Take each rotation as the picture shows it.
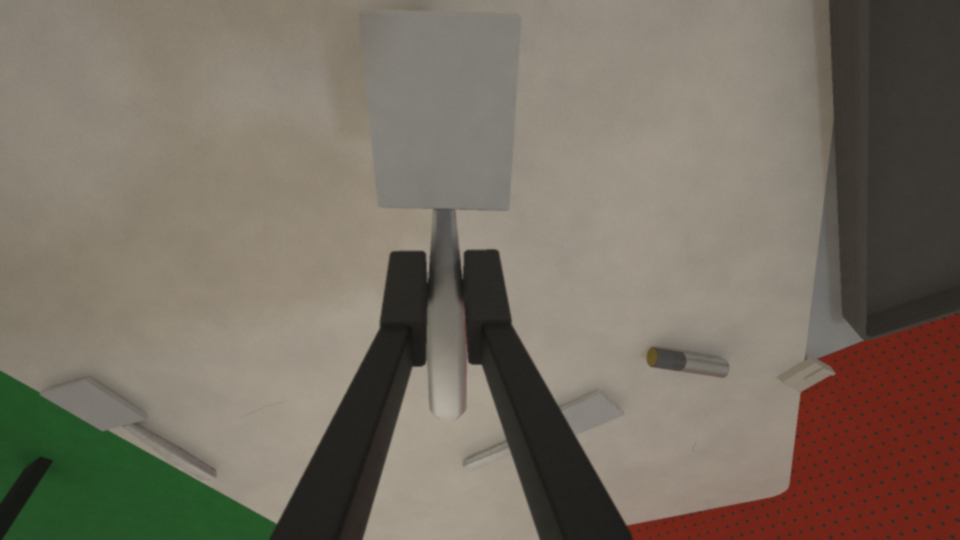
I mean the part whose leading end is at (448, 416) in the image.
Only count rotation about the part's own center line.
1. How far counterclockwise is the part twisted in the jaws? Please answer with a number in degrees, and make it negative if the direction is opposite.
-5

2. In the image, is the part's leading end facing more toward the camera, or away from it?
away
